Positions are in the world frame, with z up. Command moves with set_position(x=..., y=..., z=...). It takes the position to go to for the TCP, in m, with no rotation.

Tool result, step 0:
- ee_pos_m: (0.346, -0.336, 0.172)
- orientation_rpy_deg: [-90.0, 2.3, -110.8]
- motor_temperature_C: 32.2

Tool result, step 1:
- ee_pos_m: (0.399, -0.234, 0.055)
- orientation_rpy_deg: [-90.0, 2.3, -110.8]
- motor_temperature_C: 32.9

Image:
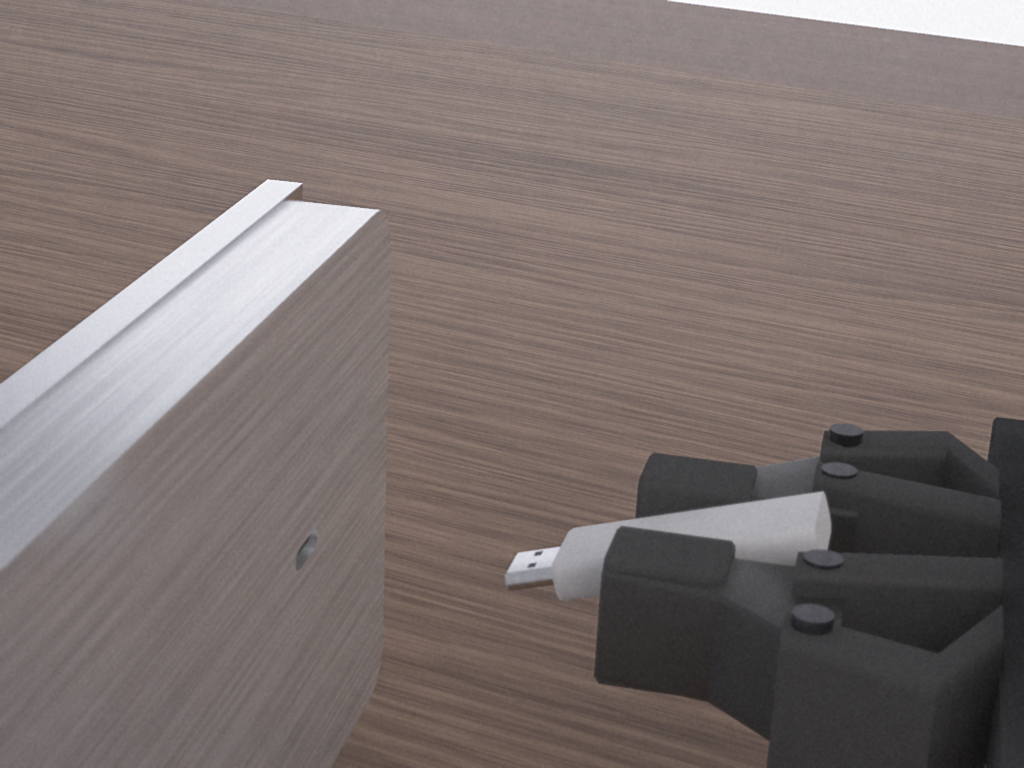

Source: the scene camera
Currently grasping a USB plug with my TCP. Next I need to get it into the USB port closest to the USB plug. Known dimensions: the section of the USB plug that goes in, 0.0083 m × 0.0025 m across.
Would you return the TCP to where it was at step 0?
set_position(x=0.346, y=-0.336, z=0.172)
